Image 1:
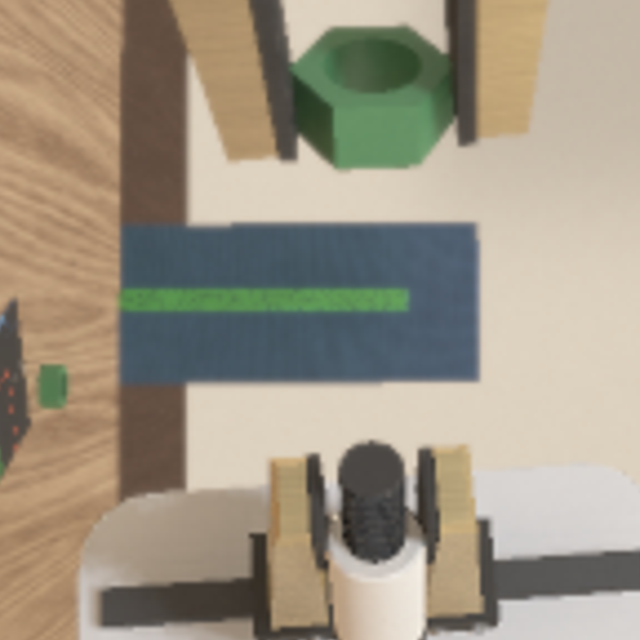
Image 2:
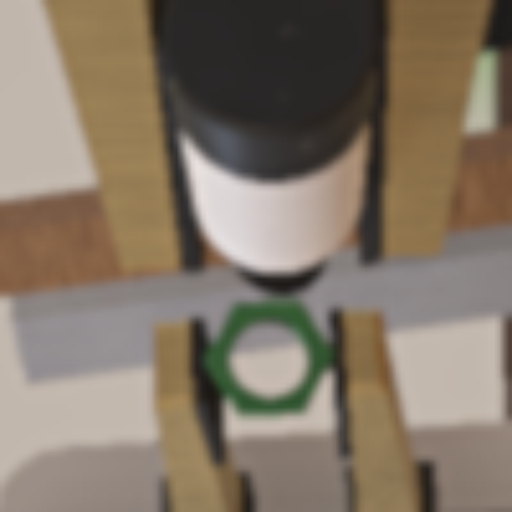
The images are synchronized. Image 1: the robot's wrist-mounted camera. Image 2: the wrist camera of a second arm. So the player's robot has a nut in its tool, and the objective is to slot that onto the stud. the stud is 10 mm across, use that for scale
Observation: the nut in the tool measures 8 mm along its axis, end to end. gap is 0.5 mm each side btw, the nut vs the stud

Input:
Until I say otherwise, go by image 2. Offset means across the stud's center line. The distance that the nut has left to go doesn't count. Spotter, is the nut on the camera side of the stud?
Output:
No
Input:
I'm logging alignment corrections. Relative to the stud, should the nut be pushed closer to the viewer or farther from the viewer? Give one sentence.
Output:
It should be pushed closer to the viewer.
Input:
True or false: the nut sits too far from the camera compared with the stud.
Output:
True
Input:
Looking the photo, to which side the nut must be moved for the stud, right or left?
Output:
Right
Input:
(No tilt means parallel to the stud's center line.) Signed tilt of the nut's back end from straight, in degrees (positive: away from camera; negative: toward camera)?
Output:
+8.4°
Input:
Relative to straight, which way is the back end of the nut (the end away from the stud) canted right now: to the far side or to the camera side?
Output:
Far side
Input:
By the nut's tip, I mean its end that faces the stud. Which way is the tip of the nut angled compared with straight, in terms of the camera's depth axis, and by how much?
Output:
Toward the camera, 8.4°
